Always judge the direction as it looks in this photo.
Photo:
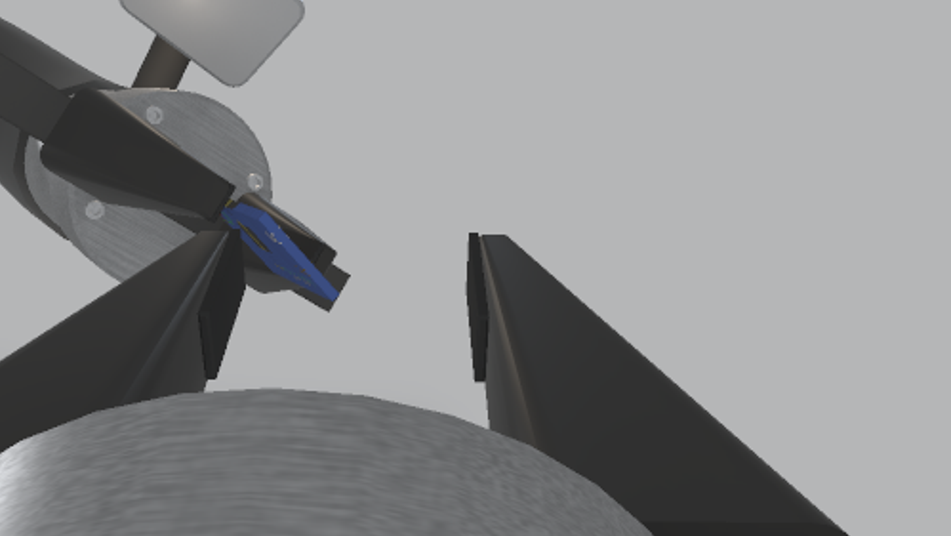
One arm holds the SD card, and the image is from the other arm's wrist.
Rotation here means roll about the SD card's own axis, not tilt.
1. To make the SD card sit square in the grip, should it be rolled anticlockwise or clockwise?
Anticlockwise
